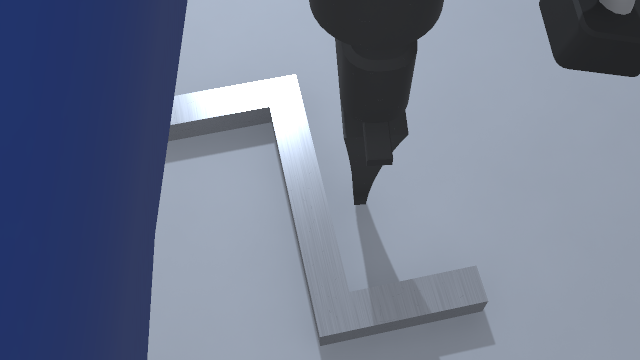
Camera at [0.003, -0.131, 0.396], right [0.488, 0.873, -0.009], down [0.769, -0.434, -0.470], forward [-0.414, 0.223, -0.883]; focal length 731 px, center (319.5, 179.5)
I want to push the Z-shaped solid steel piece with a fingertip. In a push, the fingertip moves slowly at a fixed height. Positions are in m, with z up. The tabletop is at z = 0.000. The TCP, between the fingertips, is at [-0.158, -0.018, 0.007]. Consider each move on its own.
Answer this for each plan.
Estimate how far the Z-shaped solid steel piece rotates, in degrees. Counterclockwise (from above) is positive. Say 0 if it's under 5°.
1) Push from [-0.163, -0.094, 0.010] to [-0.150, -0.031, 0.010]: 15
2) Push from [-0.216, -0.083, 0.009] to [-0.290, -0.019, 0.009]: -21
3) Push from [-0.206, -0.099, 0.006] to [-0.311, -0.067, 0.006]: -17
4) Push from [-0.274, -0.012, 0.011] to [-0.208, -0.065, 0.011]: 14
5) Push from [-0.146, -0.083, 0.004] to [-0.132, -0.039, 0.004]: 17
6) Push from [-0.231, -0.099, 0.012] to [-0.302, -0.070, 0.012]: -18
